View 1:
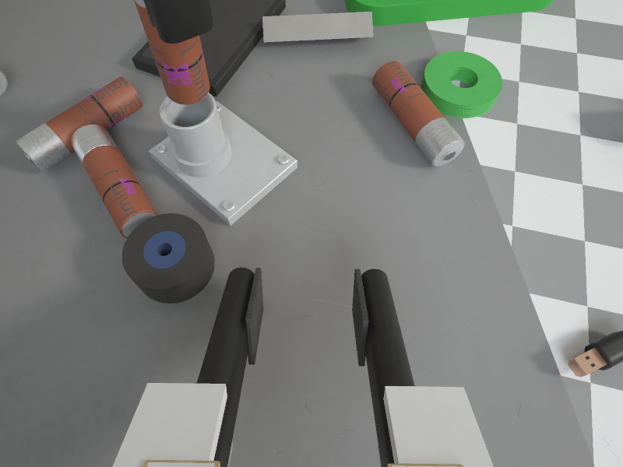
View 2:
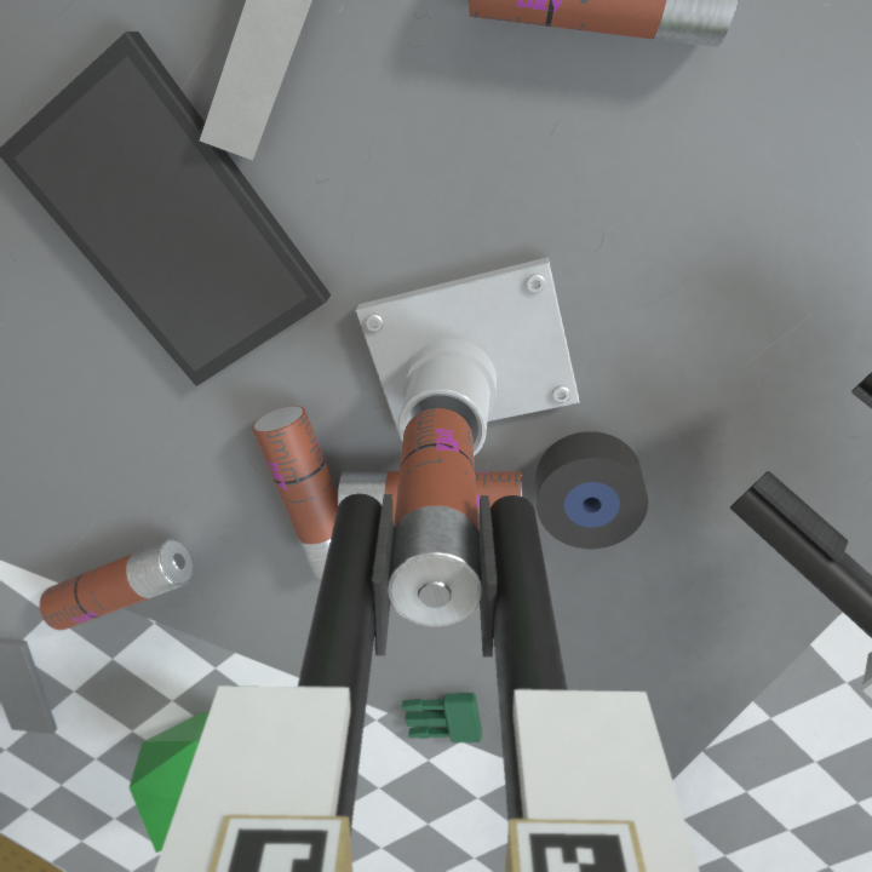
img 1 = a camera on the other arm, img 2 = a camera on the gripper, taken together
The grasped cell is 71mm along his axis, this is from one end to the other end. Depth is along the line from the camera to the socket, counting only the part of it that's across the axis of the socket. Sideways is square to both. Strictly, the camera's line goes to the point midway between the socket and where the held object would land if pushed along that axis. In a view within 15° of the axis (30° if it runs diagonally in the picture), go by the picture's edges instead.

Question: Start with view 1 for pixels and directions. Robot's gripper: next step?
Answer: Tilt the grasped cell's back end 5 degrees away from the camera, pivoting on its tip. Move the grasped cell 3 mm left. Then slide it straight in.
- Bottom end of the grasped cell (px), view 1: (187, 87)
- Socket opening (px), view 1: (187, 107)
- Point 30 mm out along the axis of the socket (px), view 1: (171, 58)
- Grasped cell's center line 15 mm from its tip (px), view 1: (181, 64)
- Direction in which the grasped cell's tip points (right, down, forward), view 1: [-0.05, 0.41, 0.91]
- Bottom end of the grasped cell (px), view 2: (437, 438)
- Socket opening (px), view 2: (441, 429)
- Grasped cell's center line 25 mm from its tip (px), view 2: (437, 482)
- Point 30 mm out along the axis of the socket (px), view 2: (431, 480)
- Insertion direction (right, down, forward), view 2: [0.11, -0.48, 0.87]
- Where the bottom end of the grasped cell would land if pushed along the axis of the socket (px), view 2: (441, 421)
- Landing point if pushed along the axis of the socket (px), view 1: (193, 104)
